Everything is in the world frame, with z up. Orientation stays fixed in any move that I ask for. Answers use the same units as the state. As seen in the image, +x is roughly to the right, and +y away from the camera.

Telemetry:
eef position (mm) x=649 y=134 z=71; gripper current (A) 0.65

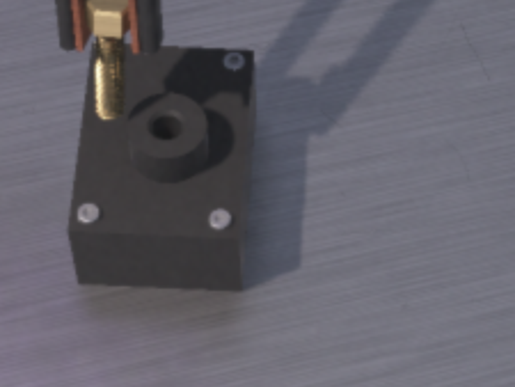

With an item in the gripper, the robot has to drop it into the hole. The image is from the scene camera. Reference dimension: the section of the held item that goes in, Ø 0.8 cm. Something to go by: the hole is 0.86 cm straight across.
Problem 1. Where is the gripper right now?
x=649 y=134 z=71
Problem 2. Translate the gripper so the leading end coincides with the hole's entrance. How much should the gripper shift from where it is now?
x=16 y=-3 z=-3
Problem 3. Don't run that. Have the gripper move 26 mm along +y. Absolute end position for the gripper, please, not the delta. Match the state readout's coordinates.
x=649 y=160 z=71
